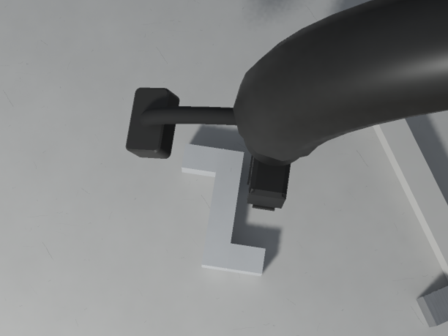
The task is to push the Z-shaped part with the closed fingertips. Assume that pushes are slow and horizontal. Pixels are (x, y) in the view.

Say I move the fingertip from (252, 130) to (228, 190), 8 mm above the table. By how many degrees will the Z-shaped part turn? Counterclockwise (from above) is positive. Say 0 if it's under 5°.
0
